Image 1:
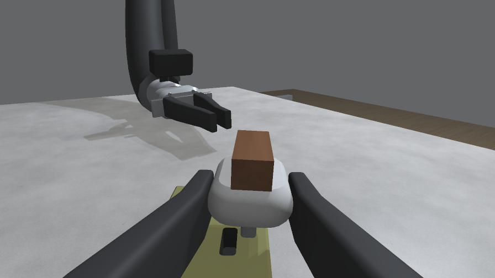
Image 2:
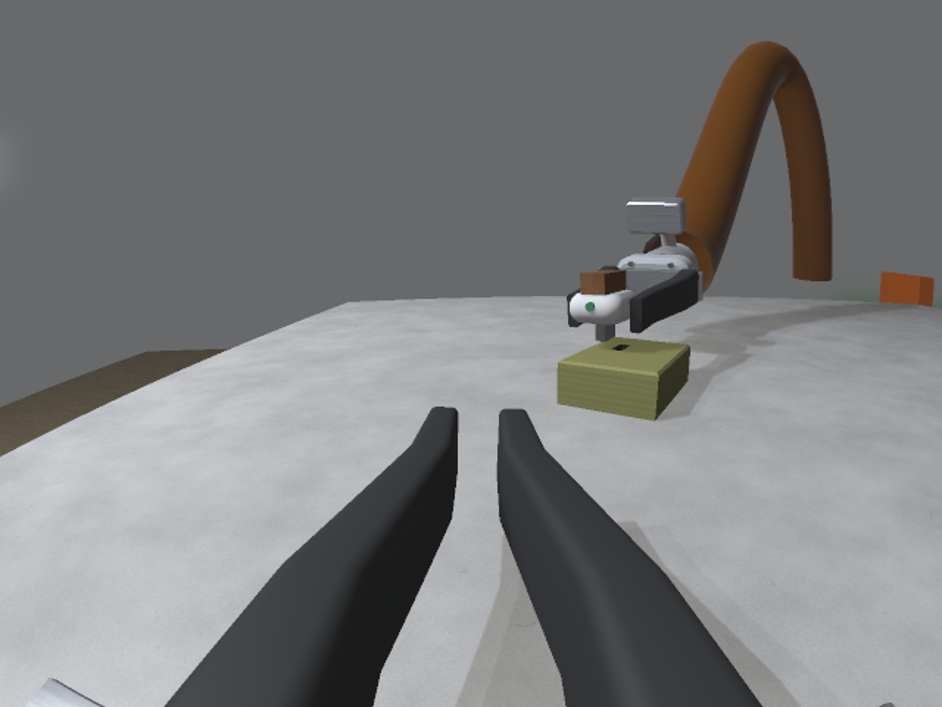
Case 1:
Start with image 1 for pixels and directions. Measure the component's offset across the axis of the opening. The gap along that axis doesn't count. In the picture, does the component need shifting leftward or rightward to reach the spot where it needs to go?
It needs shifting leftward.
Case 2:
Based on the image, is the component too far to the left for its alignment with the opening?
No
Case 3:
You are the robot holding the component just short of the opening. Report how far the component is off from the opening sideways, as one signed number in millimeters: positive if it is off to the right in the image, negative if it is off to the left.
+9 mm
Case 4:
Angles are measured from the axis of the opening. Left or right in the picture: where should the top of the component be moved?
Left
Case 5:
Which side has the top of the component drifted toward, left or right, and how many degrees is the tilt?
Right, 1.6°
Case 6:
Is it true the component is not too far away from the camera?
No
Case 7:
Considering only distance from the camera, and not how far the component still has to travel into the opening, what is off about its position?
It is too far from the camera
